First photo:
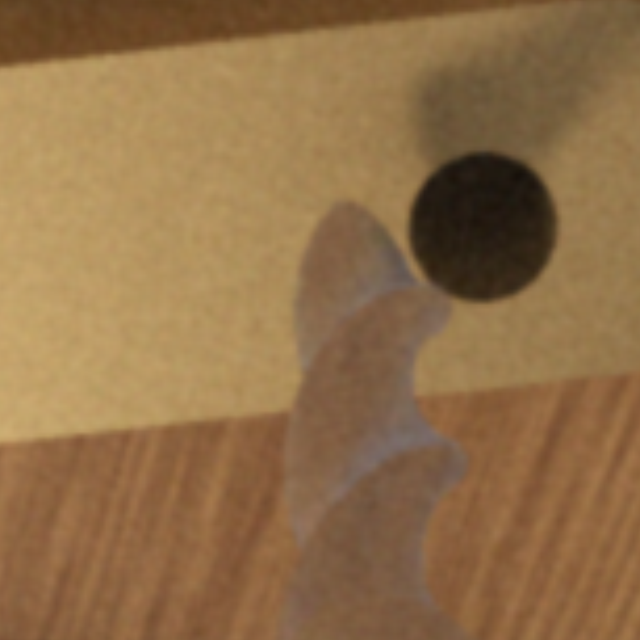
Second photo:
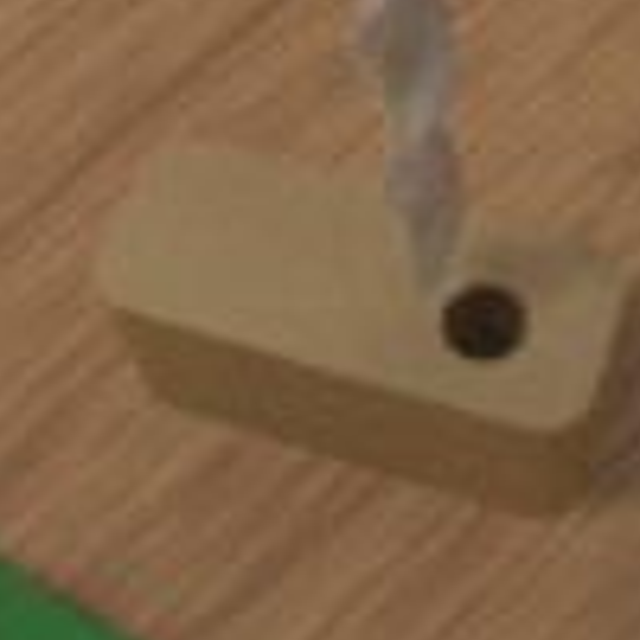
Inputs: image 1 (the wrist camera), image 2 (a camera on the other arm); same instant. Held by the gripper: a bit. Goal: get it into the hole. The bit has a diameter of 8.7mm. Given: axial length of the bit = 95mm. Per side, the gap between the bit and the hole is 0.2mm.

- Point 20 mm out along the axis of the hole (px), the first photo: (499, 341)
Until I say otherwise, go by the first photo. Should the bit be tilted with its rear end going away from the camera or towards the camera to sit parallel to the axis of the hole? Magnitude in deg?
0°
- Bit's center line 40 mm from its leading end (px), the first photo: (378, 558)
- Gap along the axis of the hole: 9.5 mm
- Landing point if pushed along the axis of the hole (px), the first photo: (371, 219)
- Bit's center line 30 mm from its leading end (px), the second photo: (401, 64)
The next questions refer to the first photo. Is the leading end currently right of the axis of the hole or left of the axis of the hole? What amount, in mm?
Left, 6.6 mm
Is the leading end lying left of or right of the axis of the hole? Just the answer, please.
Left
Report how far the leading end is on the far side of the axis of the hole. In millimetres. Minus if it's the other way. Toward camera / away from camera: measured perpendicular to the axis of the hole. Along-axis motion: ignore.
-1.2
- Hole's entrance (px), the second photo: (484, 322)
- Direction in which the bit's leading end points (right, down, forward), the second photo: [0.08, 0.50, 0.86]
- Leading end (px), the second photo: (422, 249)
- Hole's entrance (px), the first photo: (483, 228)
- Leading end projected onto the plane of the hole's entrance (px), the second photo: (427, 295)
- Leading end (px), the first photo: (372, 269)
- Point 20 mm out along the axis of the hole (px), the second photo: (479, 221)
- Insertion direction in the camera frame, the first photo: [-0.02, -0.54, 0.84]
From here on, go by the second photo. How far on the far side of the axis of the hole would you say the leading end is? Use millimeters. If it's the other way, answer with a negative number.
3.7
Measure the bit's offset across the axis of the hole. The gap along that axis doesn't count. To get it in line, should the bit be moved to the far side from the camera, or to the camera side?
To the camera side, 3.7 mm.
